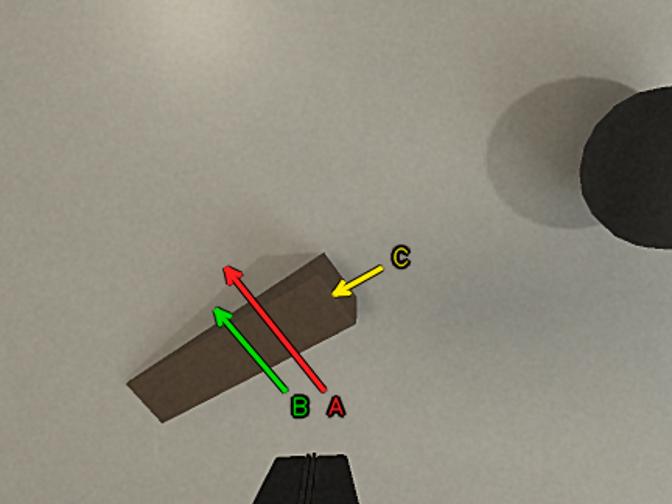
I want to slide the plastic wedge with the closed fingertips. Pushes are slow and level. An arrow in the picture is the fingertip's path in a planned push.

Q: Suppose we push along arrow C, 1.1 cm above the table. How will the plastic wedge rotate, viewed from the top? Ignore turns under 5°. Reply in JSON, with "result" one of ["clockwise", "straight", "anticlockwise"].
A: {"result": "straight"}
